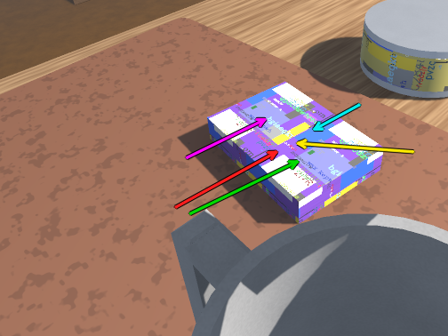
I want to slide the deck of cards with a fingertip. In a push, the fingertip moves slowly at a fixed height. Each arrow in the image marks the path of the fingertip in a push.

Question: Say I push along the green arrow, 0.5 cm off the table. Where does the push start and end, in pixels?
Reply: From [190, 213] to [296, 161]

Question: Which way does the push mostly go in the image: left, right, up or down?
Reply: right

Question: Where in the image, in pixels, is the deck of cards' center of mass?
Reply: [291, 142]

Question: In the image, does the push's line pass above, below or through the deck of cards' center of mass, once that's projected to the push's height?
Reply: Below it

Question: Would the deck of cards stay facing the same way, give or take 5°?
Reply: No
